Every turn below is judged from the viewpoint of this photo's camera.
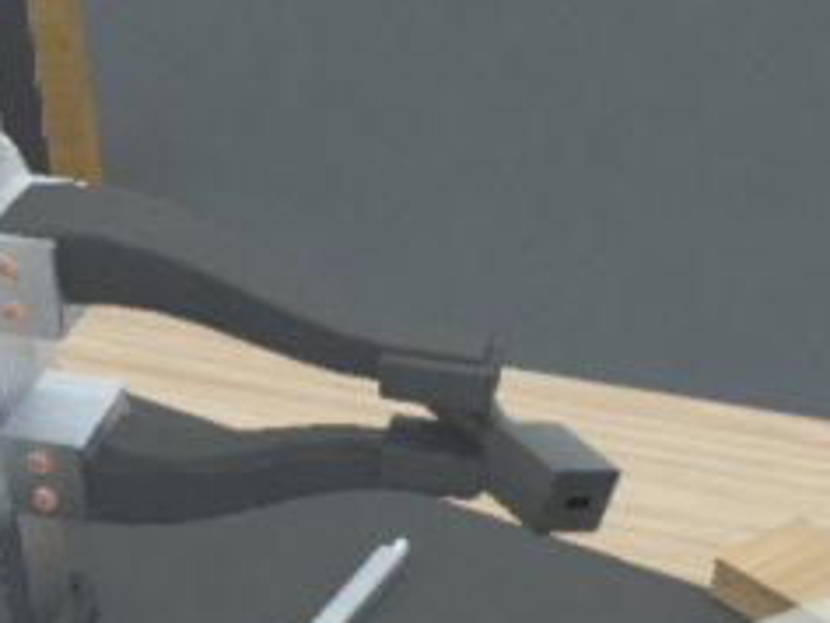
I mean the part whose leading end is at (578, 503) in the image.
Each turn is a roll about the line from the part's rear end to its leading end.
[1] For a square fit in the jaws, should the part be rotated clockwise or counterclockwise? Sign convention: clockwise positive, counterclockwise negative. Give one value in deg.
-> -18

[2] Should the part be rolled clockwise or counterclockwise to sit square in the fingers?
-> counterclockwise
